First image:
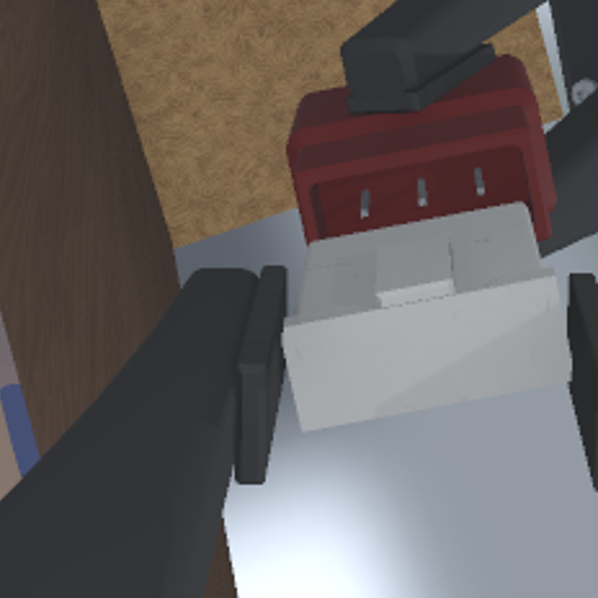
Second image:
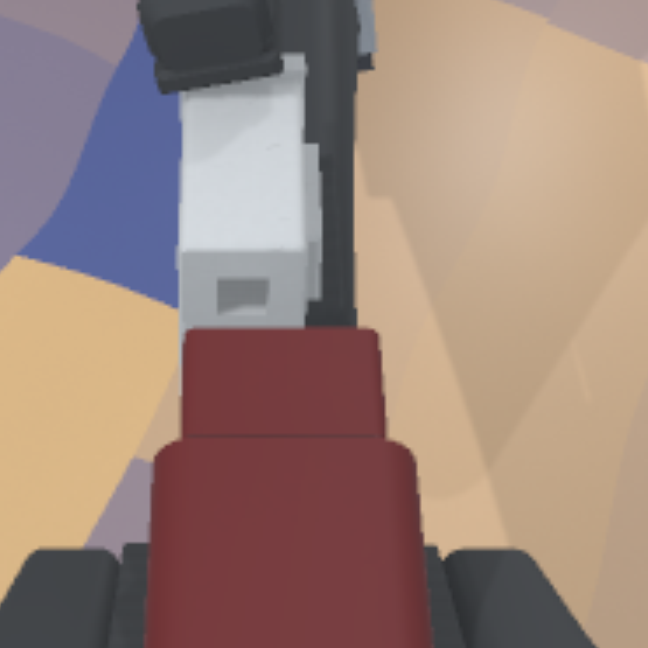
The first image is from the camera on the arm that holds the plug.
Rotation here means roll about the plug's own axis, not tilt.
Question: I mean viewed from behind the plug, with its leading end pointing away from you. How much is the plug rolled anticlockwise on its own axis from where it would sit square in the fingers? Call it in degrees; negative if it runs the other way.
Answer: 12.7
